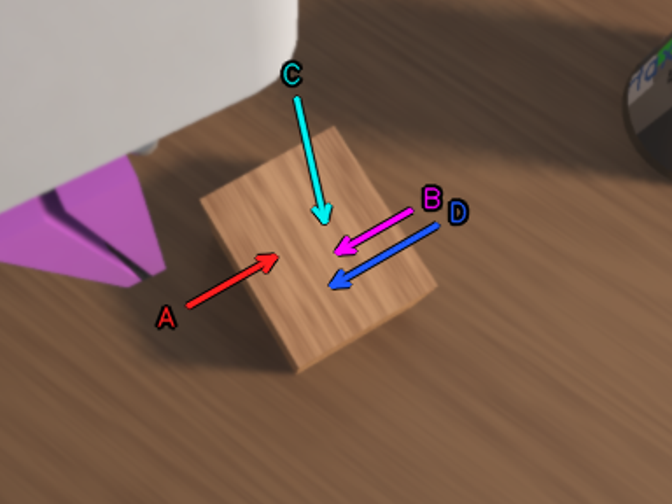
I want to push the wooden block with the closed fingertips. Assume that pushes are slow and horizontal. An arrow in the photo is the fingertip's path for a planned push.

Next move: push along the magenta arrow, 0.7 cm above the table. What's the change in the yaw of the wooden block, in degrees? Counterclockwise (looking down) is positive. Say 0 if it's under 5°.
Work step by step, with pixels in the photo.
The push goes from [410, 210] to [338, 251].
In the photo, it goes mostly left.
The center of mass is at [314, 256]. Projected to the push's height, it's at [312, 264].
The push's line passes through the center of mass.
Pushing left, through the center of mass, slides it with almost no turn.
Answer: 0
